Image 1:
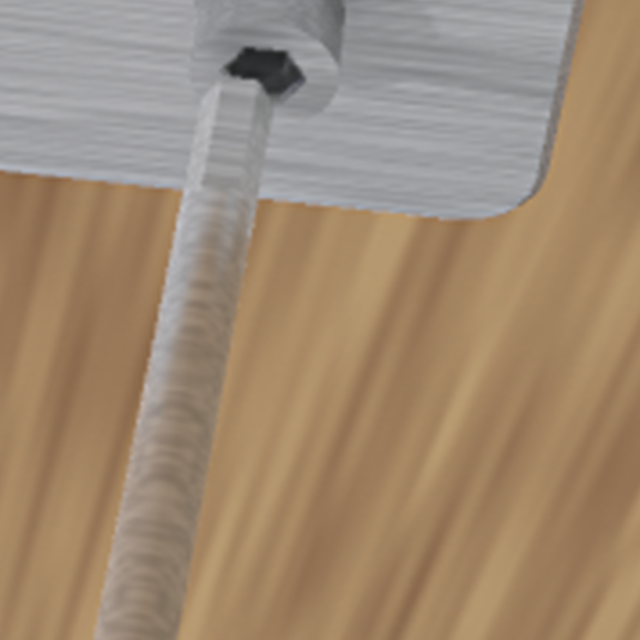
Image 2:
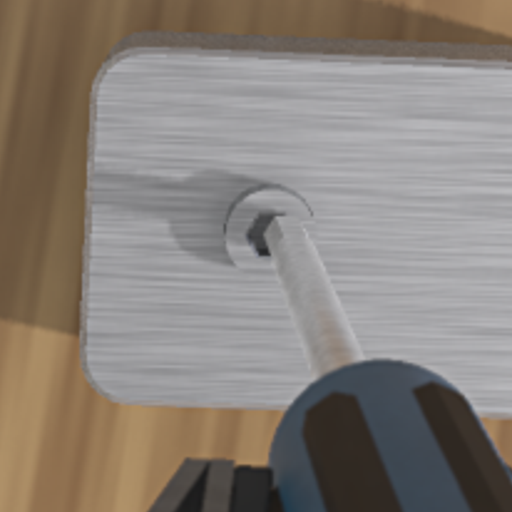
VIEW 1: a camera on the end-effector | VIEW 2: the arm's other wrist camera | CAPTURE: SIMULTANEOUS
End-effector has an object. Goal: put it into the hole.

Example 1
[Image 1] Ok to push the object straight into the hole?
Not yet. Swing the object's rear end 3 deg right and 4 deg farther from the camera, pivoting on its tip. Move the object 1.3 mm right. Then guide it straight in.
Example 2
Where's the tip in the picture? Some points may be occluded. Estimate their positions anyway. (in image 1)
(238, 98)
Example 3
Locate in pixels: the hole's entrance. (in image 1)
(263, 75)
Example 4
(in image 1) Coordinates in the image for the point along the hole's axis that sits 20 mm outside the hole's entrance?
(235, 333)
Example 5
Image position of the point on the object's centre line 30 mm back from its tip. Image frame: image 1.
(167, 470)
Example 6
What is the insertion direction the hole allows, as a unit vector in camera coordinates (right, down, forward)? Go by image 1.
[0.16, -0.77, 0.62]
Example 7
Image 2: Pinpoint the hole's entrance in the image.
(271, 235)
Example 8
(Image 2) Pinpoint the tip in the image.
(285, 234)
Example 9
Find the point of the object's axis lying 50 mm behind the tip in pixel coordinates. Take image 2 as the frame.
(341, 375)
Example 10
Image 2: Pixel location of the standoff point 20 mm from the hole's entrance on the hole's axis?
(278, 266)
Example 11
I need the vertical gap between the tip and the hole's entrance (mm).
1.7 mm
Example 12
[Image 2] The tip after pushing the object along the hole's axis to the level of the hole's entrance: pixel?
(284, 232)
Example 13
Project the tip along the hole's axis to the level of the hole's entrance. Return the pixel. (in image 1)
(241, 78)
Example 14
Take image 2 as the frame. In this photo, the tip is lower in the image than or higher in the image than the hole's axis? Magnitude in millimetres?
higher, 0.4 mm
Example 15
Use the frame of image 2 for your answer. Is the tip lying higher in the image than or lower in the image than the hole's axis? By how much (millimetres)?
higher, 0.4 mm
